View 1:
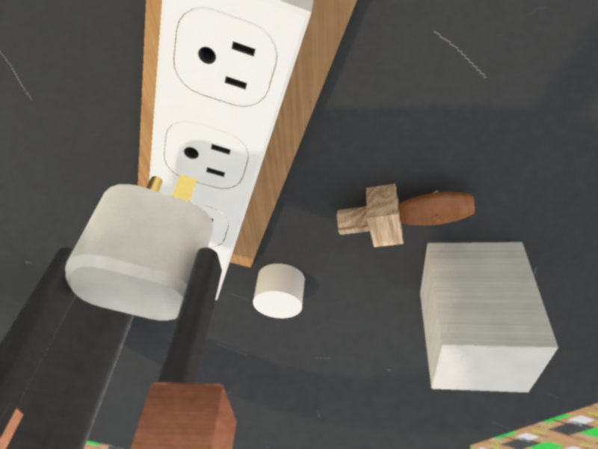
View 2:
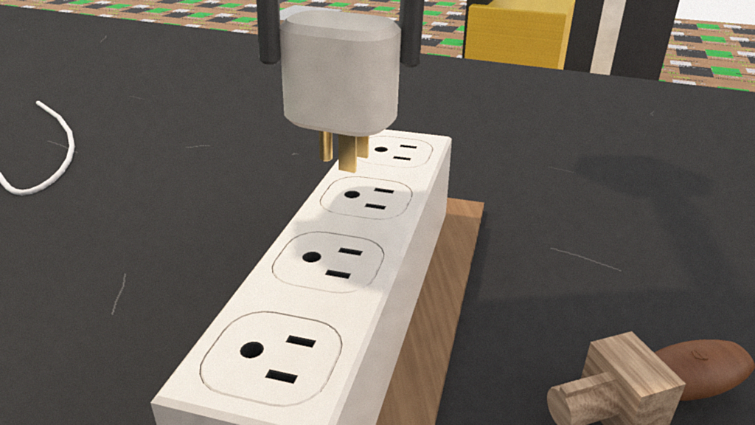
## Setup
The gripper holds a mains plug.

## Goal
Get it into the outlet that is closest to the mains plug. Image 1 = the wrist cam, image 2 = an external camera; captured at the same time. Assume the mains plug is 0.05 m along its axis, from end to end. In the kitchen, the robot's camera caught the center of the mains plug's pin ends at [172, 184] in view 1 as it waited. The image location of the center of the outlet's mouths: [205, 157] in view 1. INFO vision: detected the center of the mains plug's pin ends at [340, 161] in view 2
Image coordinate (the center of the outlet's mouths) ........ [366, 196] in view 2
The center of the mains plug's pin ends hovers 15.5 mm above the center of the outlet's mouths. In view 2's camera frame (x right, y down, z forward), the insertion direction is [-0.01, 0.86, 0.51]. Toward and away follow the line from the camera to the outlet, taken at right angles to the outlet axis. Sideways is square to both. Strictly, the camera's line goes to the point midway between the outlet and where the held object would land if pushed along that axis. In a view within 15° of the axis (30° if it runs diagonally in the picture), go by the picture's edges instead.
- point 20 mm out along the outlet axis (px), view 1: [193, 191]
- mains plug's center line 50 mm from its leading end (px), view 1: [128, 295]
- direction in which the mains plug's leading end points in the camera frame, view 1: [0.07, -0.74, 0.67]
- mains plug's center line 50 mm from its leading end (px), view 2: [340, 20]
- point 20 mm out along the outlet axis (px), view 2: [366, 148]
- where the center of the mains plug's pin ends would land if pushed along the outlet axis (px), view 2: [341, 198]
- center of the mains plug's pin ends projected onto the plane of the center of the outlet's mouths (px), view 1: [183, 158]
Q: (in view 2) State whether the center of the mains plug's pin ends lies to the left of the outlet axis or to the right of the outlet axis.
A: left
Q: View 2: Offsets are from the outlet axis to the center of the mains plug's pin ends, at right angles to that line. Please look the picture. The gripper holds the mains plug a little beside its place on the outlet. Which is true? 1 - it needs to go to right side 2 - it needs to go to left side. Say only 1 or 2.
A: 1
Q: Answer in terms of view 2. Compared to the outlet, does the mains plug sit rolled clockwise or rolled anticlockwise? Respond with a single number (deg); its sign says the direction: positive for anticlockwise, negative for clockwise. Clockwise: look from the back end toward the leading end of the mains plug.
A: -4
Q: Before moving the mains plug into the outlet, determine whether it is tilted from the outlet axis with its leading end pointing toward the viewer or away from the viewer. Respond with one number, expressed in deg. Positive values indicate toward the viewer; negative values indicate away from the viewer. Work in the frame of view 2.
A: 0
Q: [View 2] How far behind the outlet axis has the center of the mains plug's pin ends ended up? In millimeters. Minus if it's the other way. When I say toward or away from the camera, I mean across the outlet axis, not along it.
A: -1.5
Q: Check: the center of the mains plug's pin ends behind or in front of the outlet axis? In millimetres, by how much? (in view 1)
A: behind, 5.6 mm
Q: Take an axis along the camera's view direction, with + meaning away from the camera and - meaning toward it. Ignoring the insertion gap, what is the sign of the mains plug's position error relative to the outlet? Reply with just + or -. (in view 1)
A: +
